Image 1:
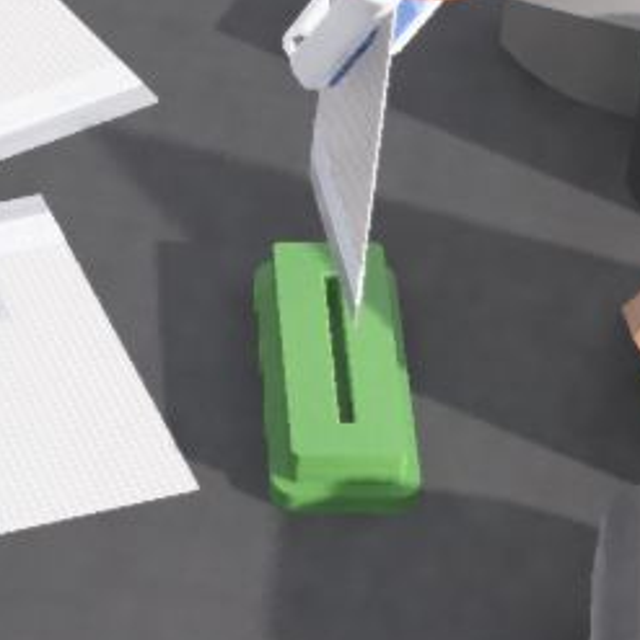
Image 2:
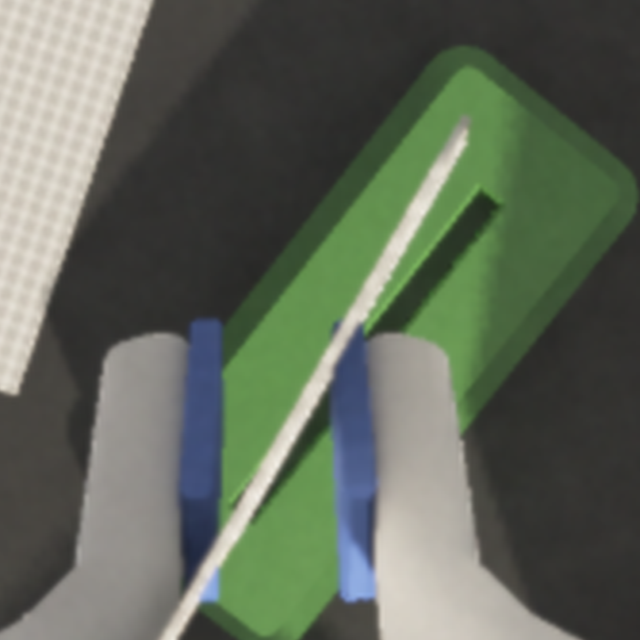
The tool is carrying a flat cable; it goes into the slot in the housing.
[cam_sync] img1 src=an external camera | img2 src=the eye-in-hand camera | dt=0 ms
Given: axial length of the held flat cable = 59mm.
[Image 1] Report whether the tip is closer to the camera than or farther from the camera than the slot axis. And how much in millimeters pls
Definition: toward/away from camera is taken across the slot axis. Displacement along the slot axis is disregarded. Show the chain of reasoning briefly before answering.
Tip at (332, 249), slot at (338, 346)
Gap along the axis ≈ 15.4 mm
Pushed straight in, it lands at (323, 341)
Its miss has a component of 3.2 px farther from the camera
Scale that way ≈ 5.3 px/mm
Offset = 3.2 / 5.3 = 0.6 mm
=> farther, 0.6 mm

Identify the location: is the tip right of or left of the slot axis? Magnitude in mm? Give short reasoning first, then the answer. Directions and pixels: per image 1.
Tip at (332, 249), slot at (338, 346)
Gap along the axis ≈ 15.4 mm
Pushed straight in, it lands at (323, 341)
Its miss has a component of 16.1 px left
Scale that way ≈ 8.05 px/mm
Offset = 16.1 / 8.05 = 2.0 mm
=> left, 2.0 mm

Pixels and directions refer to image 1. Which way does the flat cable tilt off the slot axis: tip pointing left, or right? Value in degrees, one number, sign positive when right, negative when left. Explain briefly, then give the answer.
Tip at (332, 249)
20 mm back along its center line: (346, 133)
If it were straight, that would be at (345, 124)
The difference has a component of 1.6 px right
At about 8.48 px/mm, that's 1.6 / 8.48 = 0.2 mm
Its rear end leans asin(0.2 / 20) = 1° that way, so its tip points left
=> -1

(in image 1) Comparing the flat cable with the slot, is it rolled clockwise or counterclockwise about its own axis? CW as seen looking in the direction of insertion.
counterclockwise

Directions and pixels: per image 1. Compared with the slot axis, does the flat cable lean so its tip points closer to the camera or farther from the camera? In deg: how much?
farther, 5°

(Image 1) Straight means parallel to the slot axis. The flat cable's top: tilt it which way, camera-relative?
Away from the camera.

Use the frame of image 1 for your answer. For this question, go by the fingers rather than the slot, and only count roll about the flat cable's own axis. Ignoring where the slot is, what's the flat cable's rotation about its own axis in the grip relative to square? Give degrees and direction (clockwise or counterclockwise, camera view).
30° clockwise

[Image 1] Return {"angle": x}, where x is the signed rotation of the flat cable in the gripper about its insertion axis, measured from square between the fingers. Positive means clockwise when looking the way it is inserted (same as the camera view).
{"angle": 30}

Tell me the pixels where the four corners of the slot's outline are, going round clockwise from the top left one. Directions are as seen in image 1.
(323, 273), (338, 273), (354, 421), (339, 421)

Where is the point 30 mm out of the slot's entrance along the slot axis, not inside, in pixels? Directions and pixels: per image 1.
(358, 163)

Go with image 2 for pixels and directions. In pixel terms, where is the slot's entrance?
(365, 355)

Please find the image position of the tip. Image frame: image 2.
(352, 331)

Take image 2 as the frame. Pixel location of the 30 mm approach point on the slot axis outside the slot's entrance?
(371, 370)

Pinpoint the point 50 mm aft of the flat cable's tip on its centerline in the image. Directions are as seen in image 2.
(281, 444)

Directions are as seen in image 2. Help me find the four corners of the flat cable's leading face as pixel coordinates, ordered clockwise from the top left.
(452, 150), (459, 153), (255, 507), (249, 503)

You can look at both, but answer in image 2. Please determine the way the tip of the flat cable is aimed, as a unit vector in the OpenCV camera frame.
[0.02, -0.17, 0.99]

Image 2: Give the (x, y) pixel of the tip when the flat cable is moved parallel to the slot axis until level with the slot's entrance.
(351, 327)

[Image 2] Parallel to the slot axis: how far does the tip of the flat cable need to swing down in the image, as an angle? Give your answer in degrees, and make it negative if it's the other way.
+4

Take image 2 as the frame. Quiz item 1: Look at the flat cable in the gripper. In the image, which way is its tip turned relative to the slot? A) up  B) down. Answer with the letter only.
A

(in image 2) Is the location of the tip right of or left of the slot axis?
left

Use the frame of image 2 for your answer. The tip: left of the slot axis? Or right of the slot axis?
left
